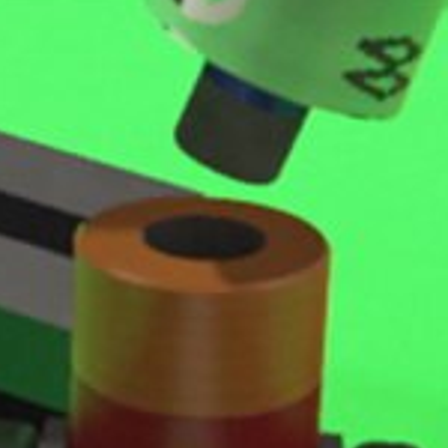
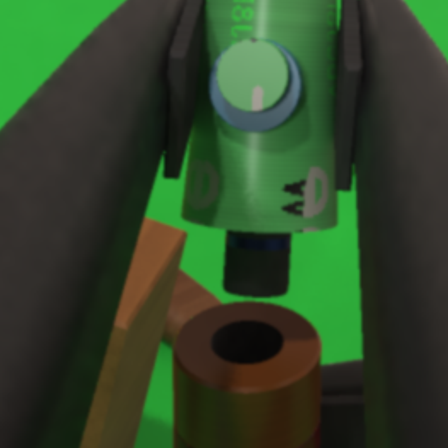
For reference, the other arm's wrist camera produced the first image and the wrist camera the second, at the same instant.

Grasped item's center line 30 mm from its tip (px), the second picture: (270, 31)
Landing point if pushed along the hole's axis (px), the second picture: (255, 336)
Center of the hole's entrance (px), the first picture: (204, 237)
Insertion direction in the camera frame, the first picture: [-0.05, 0.95, 0.32]
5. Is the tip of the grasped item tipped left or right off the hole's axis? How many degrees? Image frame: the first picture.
Left, 21°
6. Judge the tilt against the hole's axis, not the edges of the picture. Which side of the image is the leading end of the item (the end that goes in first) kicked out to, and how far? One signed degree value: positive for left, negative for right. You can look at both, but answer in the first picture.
21°
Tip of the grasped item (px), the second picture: (255, 290)
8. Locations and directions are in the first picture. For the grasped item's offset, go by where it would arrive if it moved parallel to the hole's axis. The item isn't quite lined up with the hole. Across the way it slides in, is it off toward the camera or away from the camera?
toward
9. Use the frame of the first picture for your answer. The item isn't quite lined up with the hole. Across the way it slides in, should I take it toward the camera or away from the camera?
away
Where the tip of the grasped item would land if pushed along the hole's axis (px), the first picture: (219, 242)
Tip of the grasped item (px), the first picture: (224, 158)
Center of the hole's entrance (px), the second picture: (247, 341)
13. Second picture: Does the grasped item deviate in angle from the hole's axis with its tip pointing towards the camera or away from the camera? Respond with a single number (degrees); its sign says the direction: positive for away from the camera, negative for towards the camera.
-20
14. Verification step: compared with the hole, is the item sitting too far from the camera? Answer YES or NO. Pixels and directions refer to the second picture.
YES
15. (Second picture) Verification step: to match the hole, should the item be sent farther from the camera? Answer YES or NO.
NO
